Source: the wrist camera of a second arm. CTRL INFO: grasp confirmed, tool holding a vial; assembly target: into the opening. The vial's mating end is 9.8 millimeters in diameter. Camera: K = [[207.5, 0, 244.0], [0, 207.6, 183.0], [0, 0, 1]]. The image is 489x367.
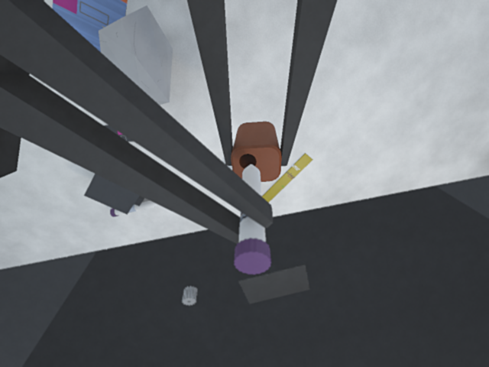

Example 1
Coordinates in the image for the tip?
(251, 166)
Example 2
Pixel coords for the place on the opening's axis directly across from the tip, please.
(247, 163)
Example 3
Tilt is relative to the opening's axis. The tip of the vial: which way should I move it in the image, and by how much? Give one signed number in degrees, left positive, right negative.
-2°
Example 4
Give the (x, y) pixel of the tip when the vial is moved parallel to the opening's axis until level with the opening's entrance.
(251, 164)
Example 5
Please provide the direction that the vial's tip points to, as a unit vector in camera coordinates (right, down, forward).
[0.02, -0.56, 0.83]
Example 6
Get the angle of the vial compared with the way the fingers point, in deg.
97°
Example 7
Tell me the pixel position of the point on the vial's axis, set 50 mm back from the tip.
(252, 228)
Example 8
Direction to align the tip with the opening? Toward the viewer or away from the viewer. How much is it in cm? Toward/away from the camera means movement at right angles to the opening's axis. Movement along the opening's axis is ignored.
toward, 0.16 cm
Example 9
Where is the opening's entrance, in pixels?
(247, 161)
